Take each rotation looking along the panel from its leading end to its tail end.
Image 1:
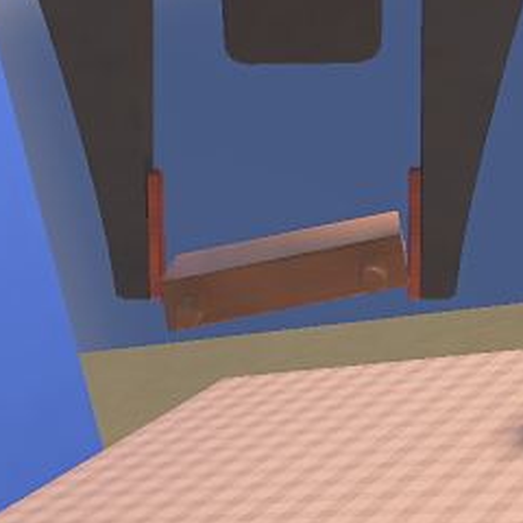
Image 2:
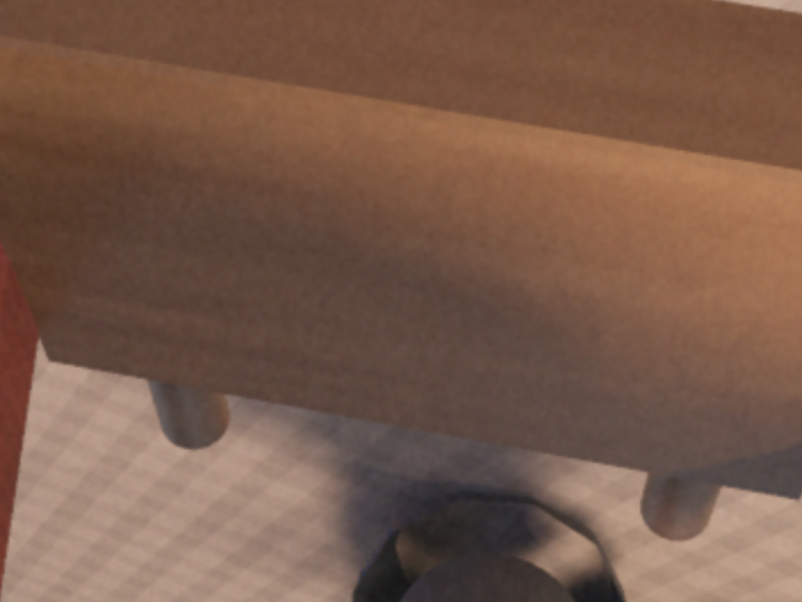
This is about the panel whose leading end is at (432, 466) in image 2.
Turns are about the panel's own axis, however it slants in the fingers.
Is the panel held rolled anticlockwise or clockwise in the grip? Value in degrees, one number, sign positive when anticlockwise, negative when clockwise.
11
